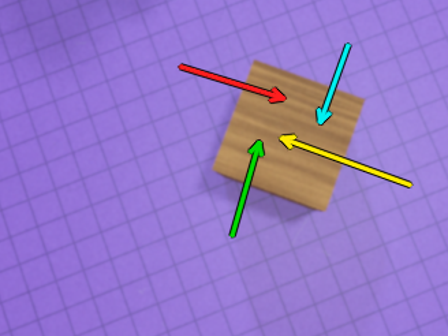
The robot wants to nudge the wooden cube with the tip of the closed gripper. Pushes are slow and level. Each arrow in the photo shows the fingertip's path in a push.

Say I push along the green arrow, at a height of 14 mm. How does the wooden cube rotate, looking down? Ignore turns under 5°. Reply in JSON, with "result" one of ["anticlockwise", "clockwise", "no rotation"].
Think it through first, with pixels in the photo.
The push goes from (232, 235) to (259, 142).
In the photo, it goes mostly up.
The center of mass is at (287, 141).
The push's line passes left of the center of mass.
Pushing up, left of the center of mass, turns it clockwise.
Answer: {"result": "clockwise"}
